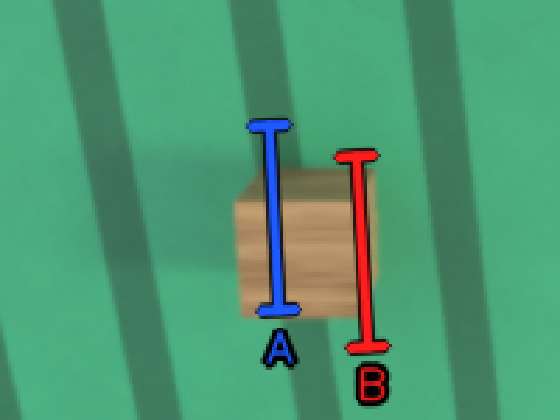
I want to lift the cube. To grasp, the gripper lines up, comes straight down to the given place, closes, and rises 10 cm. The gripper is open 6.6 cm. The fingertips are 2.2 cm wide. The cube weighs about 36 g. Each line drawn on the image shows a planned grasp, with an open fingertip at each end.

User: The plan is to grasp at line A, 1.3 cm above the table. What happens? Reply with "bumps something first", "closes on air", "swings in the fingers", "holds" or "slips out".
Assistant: holds
